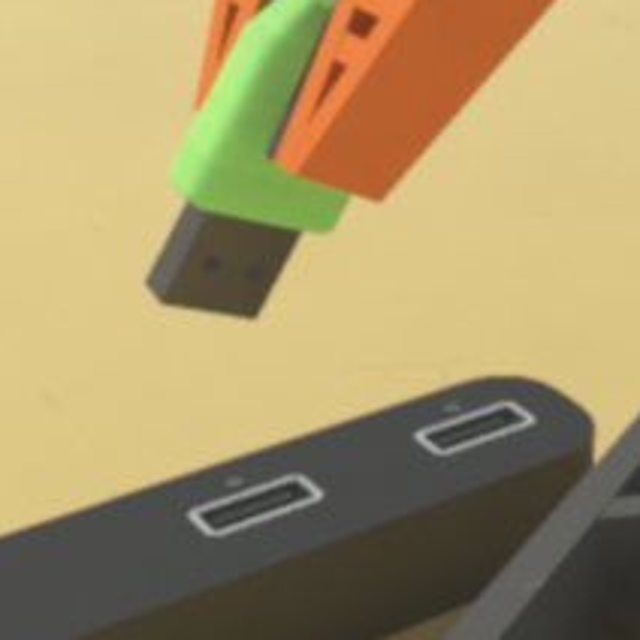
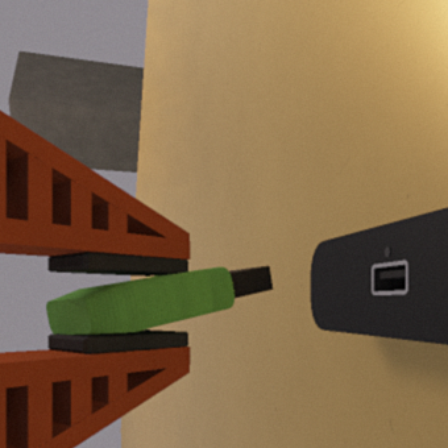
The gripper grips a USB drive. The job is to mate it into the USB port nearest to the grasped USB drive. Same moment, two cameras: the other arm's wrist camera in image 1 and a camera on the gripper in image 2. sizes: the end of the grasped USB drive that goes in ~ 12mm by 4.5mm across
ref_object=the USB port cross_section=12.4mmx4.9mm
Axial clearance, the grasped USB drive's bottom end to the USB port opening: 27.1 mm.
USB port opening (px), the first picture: (256, 505)
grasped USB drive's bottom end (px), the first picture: (200, 302)
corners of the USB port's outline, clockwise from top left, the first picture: (194, 513), (296, 478), (317, 496), (214, 533)
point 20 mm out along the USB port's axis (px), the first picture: (245, 347)
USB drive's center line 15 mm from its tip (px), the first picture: (263, 182)
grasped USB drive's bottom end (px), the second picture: (250, 279)
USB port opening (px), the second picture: (388, 278)
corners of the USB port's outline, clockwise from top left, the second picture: (373, 268), (406, 264), (406, 290), (373, 291)
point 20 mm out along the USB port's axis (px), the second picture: (294, 277)
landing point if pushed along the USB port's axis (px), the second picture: (376, 281)
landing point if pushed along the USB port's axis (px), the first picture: (217, 520)

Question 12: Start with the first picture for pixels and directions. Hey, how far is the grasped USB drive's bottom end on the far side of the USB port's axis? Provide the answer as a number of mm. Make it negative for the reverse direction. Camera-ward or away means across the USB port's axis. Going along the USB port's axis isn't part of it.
-2.4

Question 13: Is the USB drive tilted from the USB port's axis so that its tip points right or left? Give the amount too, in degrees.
left, 29°

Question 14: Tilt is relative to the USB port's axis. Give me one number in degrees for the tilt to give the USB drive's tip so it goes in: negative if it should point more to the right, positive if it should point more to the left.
-29°

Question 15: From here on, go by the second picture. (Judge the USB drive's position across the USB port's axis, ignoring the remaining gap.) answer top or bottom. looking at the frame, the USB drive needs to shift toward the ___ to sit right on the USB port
top
